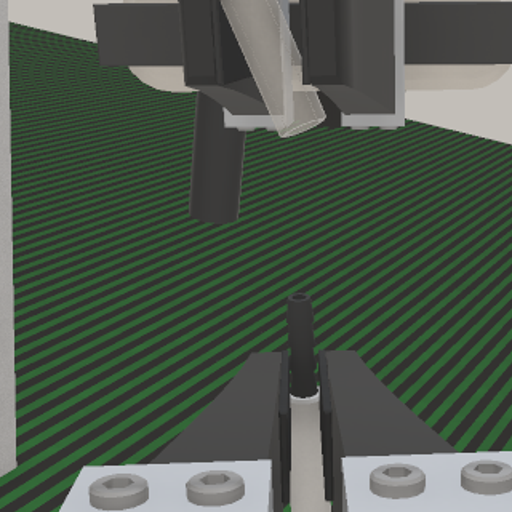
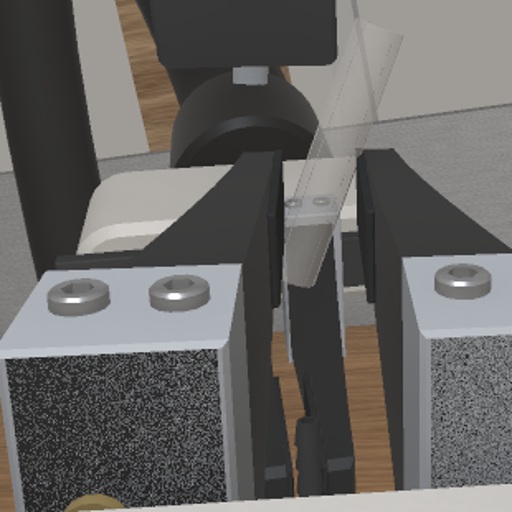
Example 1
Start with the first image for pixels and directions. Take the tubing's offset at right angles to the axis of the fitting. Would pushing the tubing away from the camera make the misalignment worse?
Yes
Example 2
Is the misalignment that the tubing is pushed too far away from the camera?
Yes
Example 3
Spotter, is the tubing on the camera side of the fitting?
No
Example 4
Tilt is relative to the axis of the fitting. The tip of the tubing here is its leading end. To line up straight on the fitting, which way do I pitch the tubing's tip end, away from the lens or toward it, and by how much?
Away from the lens, 4°
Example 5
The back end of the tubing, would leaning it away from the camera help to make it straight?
No
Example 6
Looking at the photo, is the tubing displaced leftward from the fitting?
No
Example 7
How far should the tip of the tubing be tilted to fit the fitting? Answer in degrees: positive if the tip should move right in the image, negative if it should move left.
-21°
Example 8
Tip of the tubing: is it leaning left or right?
Right.
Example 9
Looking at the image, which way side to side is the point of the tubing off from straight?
Right
